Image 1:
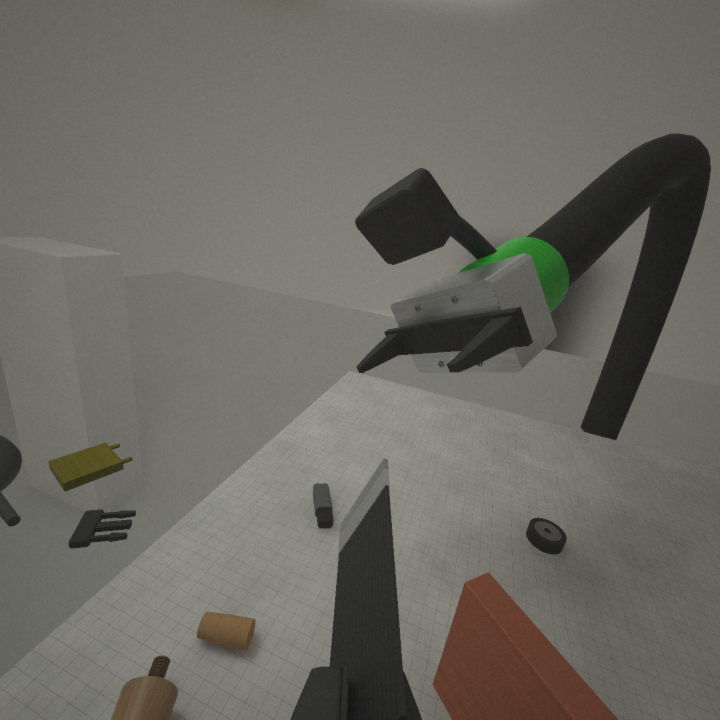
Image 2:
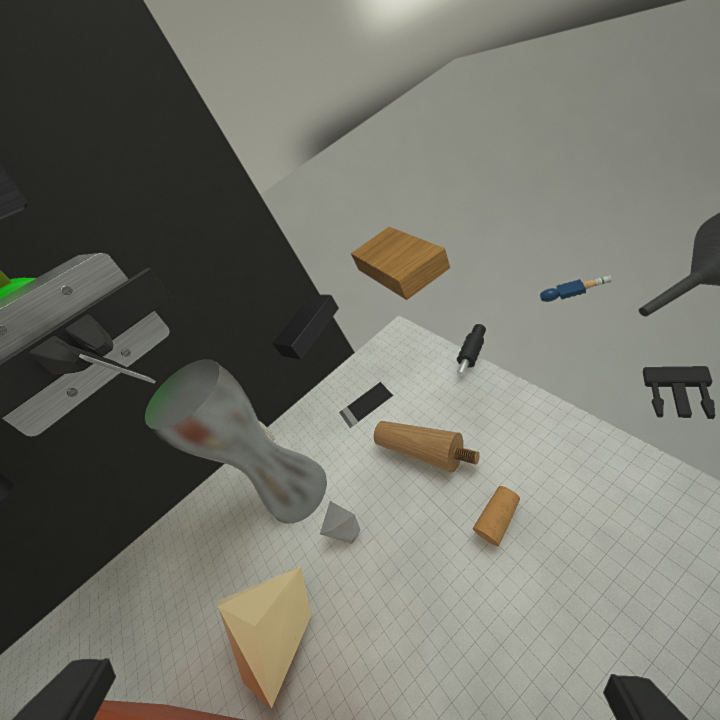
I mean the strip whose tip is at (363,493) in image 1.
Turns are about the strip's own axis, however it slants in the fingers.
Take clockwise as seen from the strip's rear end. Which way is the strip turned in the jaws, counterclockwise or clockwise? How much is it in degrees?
Clockwise, 26 degrees

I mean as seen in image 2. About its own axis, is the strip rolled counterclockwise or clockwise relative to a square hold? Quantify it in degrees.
Counterclockwise, 26 degrees
